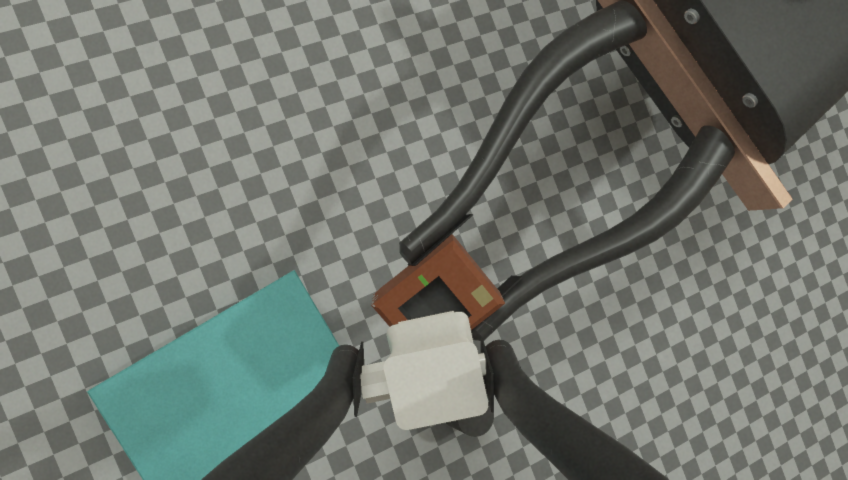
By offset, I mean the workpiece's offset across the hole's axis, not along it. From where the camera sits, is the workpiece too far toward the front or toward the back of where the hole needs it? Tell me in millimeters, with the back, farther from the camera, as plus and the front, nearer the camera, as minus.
+1 mm
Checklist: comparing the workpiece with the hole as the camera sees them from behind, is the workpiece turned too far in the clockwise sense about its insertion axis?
Yes
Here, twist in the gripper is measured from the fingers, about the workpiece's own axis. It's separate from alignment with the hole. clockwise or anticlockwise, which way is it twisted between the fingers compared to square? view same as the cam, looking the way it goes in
anticlockwise
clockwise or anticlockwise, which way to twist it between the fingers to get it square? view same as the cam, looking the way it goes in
clockwise
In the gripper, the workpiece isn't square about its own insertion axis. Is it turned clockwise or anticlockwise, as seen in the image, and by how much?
anticlockwise, 10°
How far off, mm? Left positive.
2 mm
